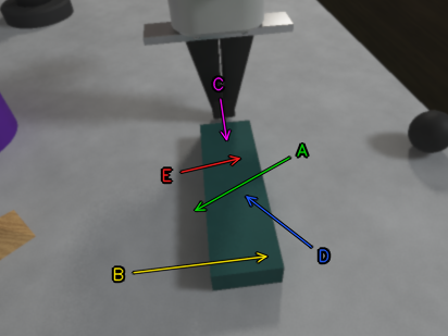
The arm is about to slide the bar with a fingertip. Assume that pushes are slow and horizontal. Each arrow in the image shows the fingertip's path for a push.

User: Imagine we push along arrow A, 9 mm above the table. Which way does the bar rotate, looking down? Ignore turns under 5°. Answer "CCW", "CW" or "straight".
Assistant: CCW
